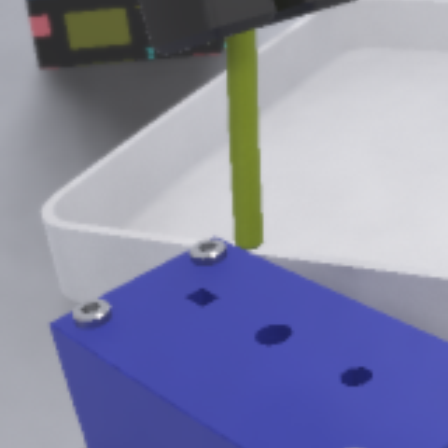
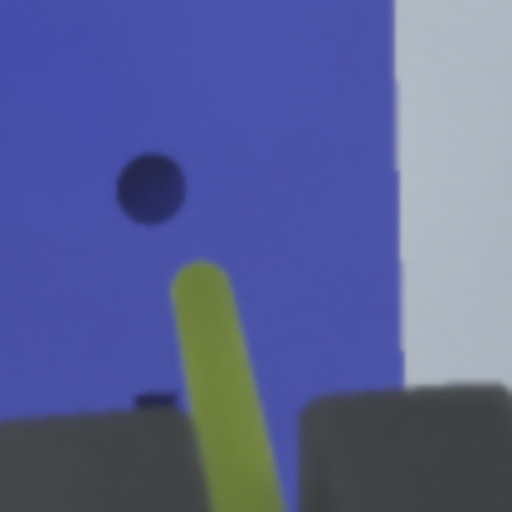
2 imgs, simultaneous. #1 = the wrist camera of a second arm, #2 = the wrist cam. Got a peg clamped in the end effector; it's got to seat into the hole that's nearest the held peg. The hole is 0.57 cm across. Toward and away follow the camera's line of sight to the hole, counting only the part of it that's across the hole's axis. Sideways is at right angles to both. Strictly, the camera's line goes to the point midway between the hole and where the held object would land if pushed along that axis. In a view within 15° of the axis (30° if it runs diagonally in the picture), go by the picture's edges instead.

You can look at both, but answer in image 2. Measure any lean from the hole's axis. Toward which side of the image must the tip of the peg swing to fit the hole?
Left
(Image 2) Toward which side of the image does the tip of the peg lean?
Right
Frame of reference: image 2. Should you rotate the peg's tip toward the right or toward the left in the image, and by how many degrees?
Toward the left, 8°
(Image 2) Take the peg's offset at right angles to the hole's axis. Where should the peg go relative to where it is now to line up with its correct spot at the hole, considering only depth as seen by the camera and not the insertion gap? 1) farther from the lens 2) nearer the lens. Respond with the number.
2
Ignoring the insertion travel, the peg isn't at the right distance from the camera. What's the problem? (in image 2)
It's too far from the camera.
